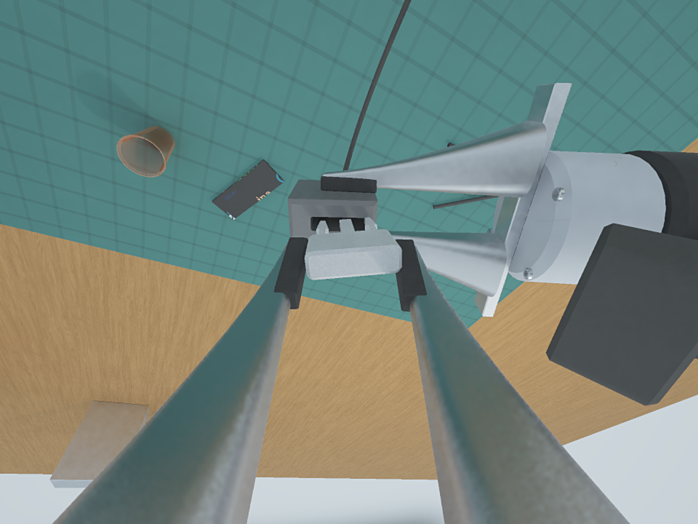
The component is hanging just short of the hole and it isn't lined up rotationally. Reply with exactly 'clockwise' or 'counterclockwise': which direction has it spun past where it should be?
counterclockwise
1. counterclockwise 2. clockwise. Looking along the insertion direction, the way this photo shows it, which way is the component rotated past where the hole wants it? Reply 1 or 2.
1
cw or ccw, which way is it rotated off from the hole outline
ccw
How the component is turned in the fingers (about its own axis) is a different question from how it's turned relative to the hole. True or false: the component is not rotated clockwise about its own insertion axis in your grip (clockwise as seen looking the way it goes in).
True
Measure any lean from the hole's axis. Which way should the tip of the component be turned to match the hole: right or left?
Right
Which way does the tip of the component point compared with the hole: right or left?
Left
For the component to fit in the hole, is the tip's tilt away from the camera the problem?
Yes
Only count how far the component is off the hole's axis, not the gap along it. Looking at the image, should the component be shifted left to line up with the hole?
Yes
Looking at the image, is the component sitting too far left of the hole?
No
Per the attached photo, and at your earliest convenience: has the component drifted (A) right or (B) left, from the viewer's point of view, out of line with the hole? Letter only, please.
A
